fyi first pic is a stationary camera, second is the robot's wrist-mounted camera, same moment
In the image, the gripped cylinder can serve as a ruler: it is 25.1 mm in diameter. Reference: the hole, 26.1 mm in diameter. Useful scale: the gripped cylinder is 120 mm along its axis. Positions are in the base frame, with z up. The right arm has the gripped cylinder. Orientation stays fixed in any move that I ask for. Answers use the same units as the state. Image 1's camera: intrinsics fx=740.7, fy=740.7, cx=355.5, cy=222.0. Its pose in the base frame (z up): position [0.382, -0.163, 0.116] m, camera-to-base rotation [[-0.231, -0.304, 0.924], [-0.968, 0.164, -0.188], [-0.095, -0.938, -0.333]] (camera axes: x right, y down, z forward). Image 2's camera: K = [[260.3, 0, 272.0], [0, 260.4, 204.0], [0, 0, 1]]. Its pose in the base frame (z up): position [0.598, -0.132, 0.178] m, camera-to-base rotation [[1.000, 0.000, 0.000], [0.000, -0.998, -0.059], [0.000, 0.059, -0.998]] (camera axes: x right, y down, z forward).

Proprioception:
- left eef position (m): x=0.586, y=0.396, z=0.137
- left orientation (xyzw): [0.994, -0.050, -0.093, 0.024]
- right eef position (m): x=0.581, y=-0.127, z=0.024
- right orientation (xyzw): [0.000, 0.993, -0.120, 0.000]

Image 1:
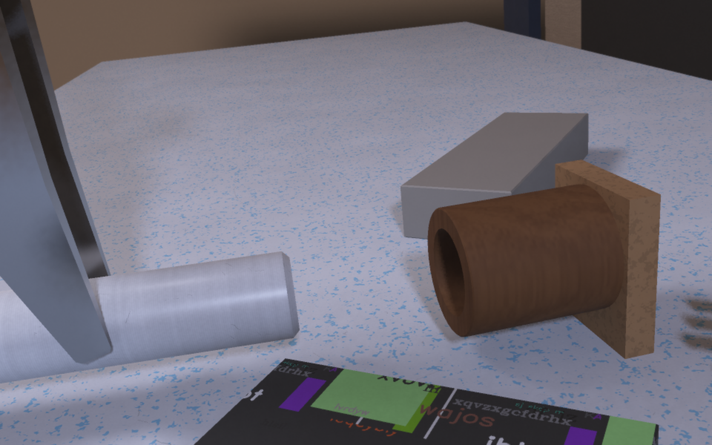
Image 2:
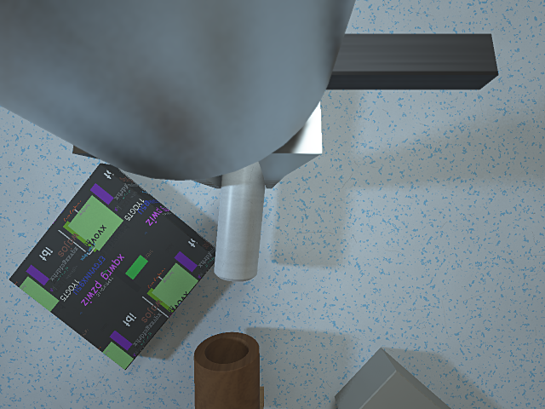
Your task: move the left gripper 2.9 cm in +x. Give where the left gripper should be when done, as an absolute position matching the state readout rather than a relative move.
x=0.615, y=0.396, z=0.137

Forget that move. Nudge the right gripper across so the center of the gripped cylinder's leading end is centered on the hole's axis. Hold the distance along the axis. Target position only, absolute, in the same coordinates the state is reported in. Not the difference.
x=0.576, y=-0.127, z=0.024
